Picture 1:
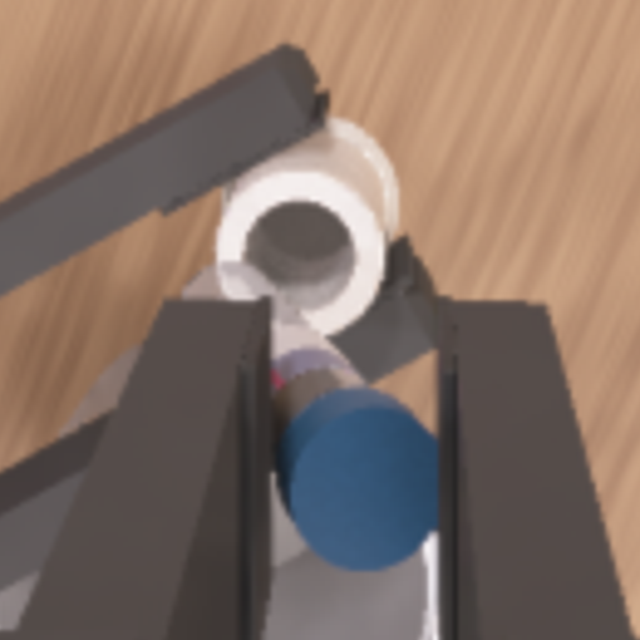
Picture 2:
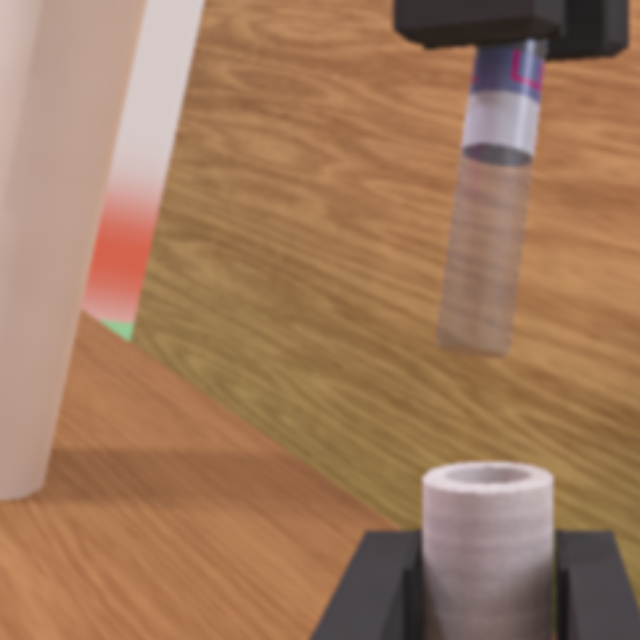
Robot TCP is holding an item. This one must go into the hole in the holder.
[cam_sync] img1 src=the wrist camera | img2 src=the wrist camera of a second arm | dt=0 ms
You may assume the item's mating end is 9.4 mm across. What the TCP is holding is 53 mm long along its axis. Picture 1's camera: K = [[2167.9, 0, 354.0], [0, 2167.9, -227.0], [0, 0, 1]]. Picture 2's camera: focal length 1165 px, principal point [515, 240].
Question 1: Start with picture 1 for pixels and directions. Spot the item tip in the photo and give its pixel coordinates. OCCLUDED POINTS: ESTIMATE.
[226, 309]

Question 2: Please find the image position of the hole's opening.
[299, 256]

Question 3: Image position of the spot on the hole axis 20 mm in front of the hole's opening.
[288, 306]

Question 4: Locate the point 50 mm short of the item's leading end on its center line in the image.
[359, 475]

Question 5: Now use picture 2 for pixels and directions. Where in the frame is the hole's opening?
[488, 475]

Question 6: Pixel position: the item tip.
[471, 352]

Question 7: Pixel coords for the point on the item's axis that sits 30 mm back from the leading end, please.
[500, 126]

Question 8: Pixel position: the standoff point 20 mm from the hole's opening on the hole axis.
[487, 321]

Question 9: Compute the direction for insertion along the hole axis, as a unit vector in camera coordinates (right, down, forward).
[0.00, 1.00, 0.01]

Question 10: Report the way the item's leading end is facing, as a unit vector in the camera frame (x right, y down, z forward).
[-0.12, 0.97, -0.23]

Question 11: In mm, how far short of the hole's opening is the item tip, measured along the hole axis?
16.7 mm

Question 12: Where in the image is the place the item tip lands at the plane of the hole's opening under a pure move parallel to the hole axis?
[472, 484]

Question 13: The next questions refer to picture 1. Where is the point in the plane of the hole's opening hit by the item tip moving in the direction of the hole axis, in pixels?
[240, 267]

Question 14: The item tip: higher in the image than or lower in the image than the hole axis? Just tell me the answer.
Lower

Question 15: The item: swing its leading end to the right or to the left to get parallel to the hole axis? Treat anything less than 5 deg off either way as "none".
Right

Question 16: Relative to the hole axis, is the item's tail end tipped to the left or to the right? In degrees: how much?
Right, 15 deg

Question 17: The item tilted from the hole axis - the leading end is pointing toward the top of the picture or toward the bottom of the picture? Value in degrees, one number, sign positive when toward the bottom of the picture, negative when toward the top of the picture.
1

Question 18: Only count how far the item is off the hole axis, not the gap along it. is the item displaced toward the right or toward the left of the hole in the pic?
toward the left

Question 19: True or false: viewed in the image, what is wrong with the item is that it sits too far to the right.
False
